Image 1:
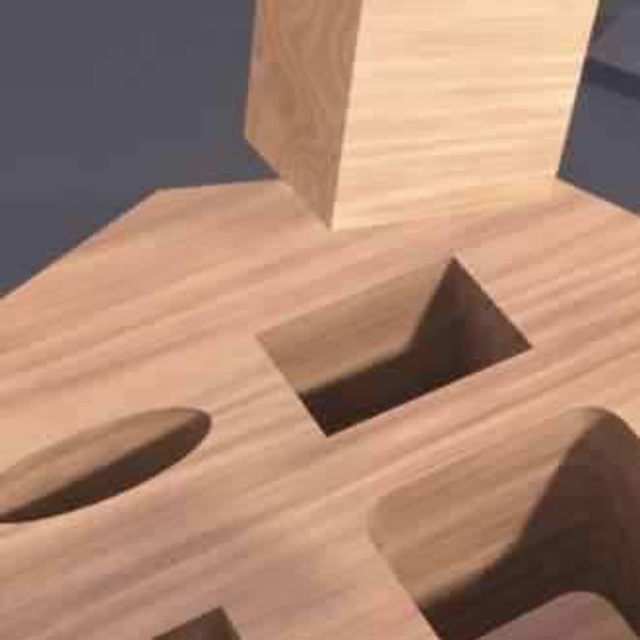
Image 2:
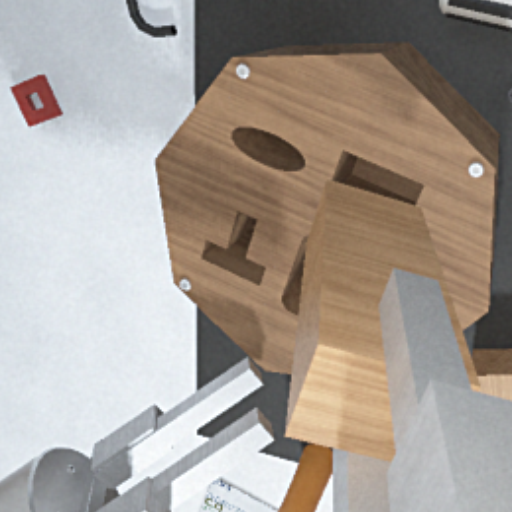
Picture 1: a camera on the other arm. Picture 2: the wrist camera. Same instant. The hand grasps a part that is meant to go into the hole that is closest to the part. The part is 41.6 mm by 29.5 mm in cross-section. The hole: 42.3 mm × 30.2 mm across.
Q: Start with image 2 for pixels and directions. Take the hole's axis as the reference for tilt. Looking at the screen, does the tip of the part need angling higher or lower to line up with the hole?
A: Lower

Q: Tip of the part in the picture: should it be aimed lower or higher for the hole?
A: lower

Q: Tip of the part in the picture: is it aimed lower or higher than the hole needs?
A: higher

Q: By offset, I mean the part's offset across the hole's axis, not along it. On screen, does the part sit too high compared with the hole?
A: No

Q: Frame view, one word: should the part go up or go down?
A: up

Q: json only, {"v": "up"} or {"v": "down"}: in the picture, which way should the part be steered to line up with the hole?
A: {"v": "up"}

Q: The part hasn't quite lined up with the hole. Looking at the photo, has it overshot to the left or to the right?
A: It has overshot to the right.

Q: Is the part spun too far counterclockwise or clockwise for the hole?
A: Counterclockwise

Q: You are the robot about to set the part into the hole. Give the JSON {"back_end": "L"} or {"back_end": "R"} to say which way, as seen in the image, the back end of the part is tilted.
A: {"back_end": "R"}

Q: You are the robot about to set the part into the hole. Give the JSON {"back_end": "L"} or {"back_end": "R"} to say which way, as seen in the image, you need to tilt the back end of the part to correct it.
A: {"back_end": "L"}
